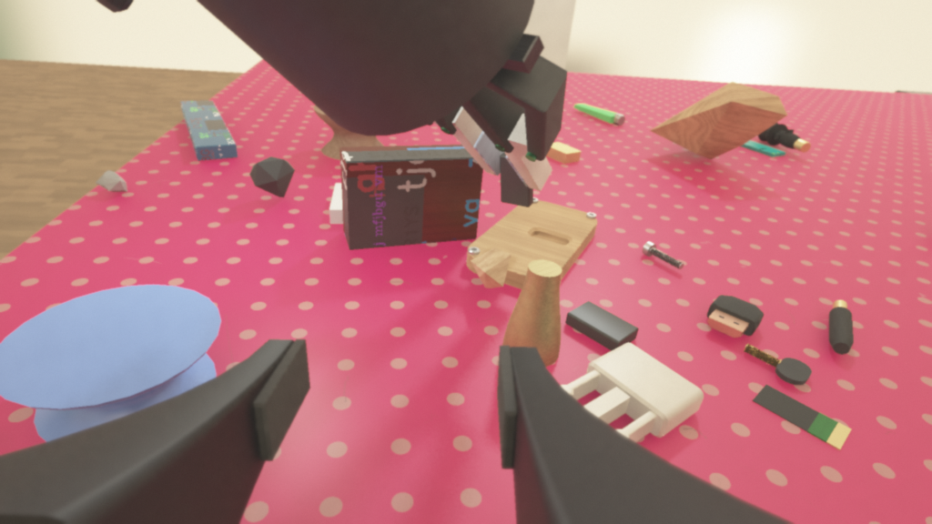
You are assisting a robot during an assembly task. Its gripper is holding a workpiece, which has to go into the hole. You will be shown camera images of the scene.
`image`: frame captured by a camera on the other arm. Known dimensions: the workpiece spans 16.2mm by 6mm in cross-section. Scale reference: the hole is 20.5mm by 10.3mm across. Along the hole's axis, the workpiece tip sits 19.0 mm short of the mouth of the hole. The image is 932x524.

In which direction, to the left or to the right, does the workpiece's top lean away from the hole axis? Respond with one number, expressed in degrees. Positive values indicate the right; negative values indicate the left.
-7

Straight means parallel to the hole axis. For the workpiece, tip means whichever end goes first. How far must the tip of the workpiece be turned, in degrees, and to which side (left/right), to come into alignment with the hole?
7 degrees, left

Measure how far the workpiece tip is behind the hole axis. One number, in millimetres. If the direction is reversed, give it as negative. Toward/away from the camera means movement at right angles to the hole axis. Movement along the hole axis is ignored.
-7

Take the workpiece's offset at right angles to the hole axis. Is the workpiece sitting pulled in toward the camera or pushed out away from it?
Pulled in toward the camera, 7 mm.

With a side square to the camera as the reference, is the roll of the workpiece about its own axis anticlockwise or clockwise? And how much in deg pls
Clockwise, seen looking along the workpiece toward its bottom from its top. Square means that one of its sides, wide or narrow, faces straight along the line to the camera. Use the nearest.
clockwise, 25°

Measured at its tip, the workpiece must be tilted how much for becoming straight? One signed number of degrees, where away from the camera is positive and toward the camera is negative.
-5°

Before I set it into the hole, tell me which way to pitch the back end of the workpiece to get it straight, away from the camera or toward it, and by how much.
Away from the camera by 5°

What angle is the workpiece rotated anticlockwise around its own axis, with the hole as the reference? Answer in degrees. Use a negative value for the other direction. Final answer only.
-2

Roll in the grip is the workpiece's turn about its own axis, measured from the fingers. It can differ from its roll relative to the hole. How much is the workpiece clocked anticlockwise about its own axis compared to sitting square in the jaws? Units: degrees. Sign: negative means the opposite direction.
11

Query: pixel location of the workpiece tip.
(516, 202)

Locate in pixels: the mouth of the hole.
(550, 235)

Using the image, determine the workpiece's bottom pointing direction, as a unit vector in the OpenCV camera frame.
[0.06, 0.84, 0.54]

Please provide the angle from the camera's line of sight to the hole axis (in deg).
65°

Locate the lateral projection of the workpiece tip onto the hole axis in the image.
(555, 203)

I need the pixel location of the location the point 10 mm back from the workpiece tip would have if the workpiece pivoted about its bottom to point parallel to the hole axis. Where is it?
(519, 184)

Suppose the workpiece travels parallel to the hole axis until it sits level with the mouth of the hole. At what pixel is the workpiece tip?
(512, 236)
